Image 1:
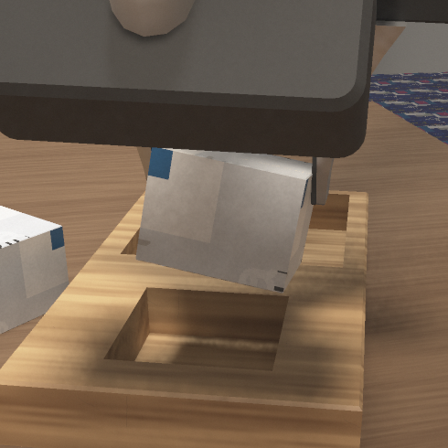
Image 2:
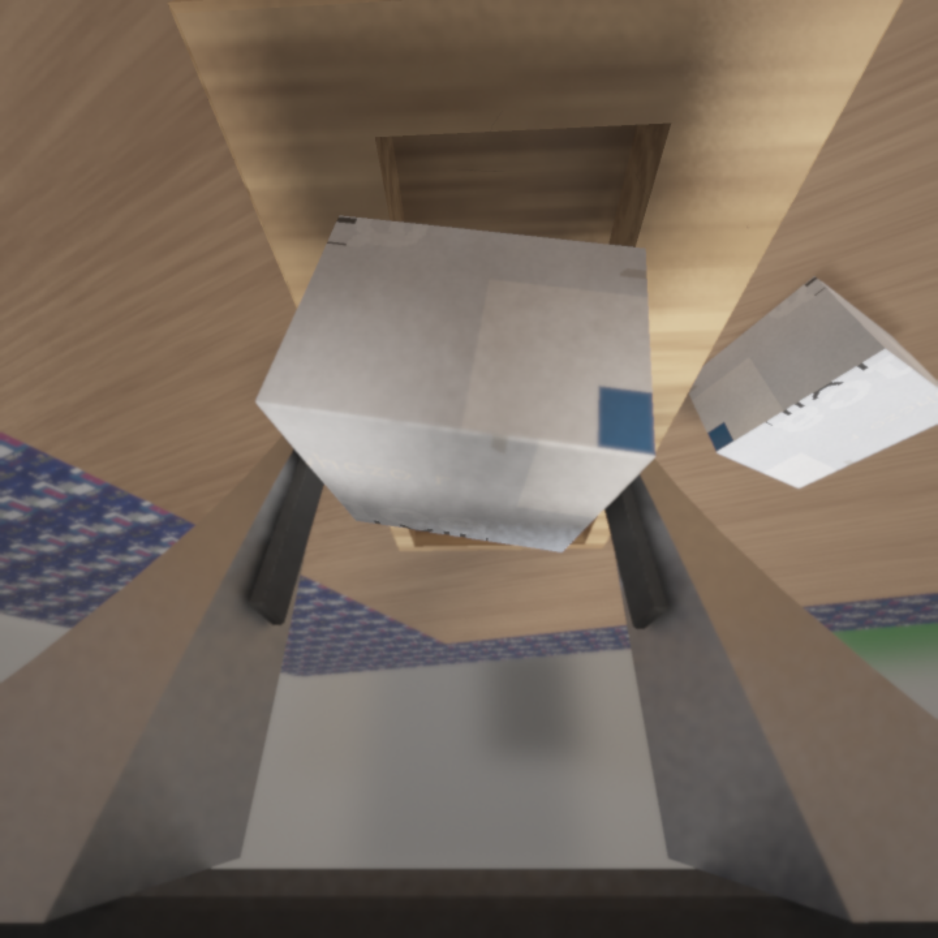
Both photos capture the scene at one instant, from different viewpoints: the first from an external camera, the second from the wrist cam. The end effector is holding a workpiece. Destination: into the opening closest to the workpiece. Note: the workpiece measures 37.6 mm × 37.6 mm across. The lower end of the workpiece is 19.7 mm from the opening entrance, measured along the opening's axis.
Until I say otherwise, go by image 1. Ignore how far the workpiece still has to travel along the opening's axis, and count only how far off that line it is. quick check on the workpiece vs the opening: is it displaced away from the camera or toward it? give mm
toward the camera, 1.0 mm
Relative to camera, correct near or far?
Far
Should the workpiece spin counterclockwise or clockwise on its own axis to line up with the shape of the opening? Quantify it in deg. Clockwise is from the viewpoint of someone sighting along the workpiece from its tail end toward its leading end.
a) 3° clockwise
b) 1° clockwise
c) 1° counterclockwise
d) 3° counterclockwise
d
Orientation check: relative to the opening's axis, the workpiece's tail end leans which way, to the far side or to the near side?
Far side
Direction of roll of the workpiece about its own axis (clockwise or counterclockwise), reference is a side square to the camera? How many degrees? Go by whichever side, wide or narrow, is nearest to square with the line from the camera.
Clockwise, 10°
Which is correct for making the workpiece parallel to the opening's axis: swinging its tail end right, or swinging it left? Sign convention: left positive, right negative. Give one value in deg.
11
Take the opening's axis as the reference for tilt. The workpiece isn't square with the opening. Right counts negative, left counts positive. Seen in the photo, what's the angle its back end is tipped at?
-11°
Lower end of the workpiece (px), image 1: (224, 261)
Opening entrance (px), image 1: (203, 325)
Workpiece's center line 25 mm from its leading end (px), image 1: (241, 169)
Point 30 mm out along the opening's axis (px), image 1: (200, 224)
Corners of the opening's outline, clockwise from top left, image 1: (146, 287), (289, 296), (272, 371), (103, 359)
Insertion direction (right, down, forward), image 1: [-0.02, 0.88, 0.47]
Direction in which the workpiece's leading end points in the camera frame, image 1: [-0.20, 0.93, 0.30]
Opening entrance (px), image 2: (513, 275)
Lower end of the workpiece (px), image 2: (483, 339)
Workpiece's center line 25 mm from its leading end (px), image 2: (458, 477)
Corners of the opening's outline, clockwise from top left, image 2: (374, 137), (671, 123), (601, 363), (416, 368)
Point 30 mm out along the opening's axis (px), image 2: (526, 380)
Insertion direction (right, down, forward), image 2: [0.00, -0.81, 0.59]
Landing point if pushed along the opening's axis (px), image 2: (481, 277)
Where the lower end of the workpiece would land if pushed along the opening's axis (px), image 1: (225, 326)
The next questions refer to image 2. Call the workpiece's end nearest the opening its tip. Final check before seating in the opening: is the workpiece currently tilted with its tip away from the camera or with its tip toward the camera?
It is tilted with its tip 10° toward the camera.
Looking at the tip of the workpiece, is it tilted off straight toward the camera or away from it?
Toward
